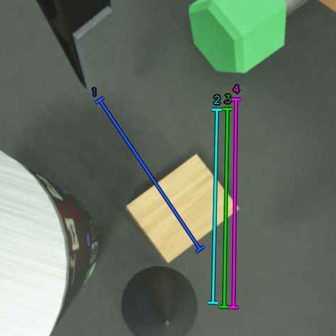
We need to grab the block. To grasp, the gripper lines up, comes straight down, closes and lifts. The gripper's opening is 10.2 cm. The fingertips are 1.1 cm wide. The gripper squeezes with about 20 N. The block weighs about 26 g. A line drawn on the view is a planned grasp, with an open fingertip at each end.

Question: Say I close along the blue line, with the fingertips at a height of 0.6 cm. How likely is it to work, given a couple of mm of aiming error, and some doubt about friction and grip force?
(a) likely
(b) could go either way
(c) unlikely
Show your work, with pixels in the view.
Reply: Open fingertips: [99, 100] and [199, 249]
Way in: clear.
The fingers overlap it by 2.2 cm from their tips.
Width at the pads: 3.4 cm
Once gripped, the pads press on it head-on.
Weight: about 26 g
Center of mass: [178, 208], 0.2 cm horizontally from the middle of where it's gripped
The pads can hold that.
Answer: a
